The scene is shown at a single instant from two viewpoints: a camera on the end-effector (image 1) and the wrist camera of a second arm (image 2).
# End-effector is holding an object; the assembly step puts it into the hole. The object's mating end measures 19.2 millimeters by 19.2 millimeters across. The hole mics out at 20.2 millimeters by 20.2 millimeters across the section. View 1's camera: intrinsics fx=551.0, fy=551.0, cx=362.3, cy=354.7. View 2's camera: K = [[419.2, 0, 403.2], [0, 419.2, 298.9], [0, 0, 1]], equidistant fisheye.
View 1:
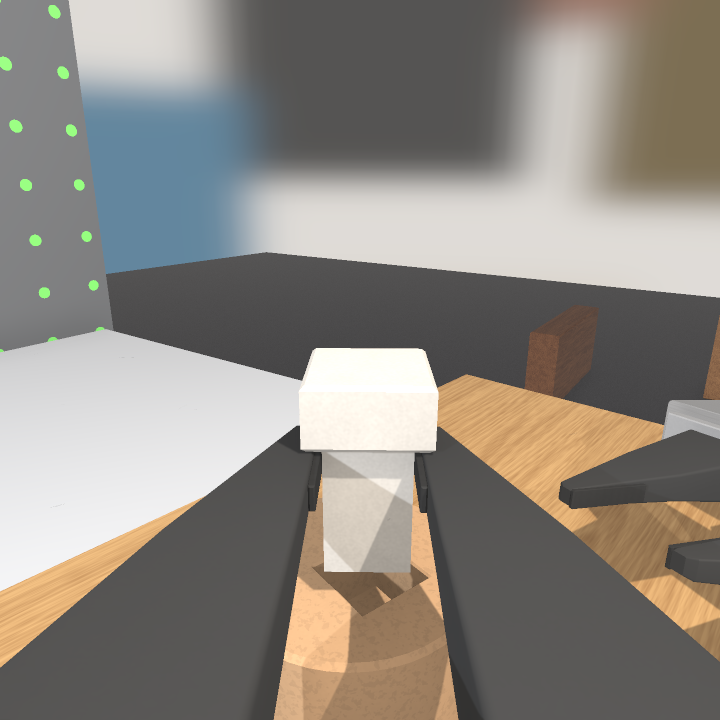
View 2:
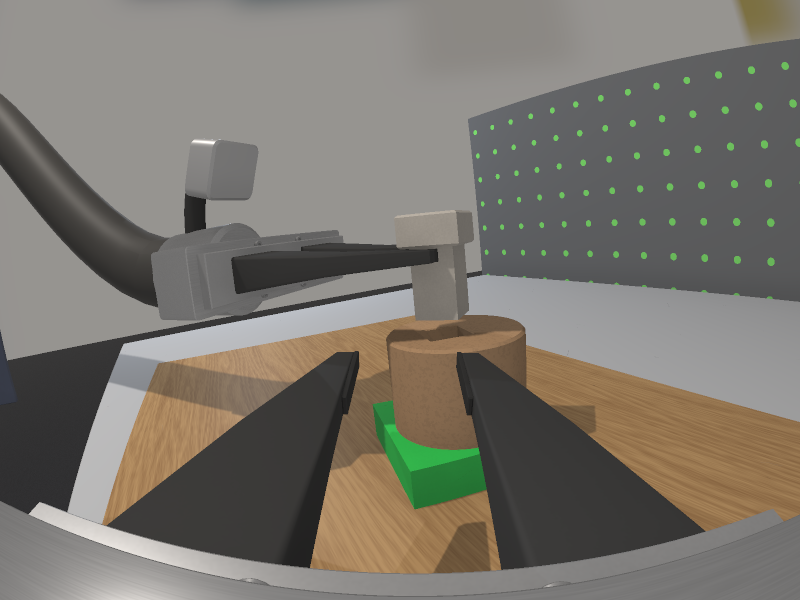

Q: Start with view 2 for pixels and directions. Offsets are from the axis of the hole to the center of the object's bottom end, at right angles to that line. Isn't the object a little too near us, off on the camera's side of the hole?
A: No
